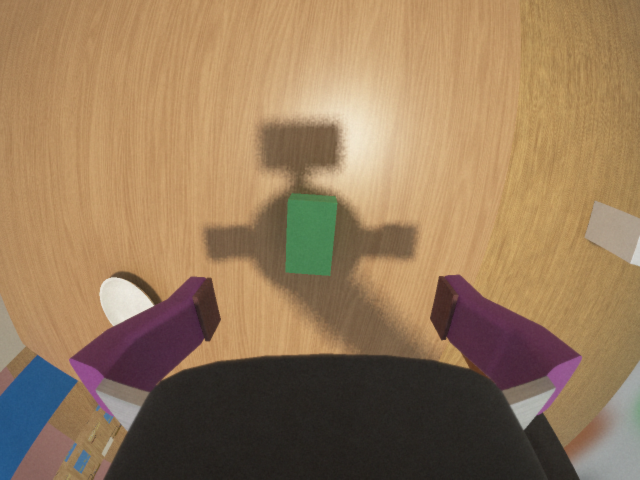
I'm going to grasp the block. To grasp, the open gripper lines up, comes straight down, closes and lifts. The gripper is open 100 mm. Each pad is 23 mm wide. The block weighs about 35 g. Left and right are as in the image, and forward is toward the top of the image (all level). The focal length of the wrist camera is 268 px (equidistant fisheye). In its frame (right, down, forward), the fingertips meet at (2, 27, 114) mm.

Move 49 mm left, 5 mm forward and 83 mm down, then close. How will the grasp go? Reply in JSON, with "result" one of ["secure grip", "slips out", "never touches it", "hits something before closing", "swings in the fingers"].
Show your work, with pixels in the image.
Open fingertips: (196, 231) and (326, 229)
Their height above the table: 12 mm
Way in: a finger hits the block at (329, 218).
Answer: {"result": "hits something before closing"}

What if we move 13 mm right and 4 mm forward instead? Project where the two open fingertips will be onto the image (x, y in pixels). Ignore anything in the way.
(242, 294) and (460, 289)

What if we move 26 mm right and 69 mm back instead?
(283, 395) and (445, 386)

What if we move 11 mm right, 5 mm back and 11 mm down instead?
(247, 296) and (444, 293)

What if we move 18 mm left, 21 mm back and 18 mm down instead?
(206, 312) and (384, 314)

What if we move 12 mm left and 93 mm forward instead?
(168, 90) and (427, 77)

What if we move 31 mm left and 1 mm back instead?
(162, 296) and (367, 302)

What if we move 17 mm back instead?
(223, 328) and (426, 327)

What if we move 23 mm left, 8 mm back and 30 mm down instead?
(201, 281) and (374, 283)
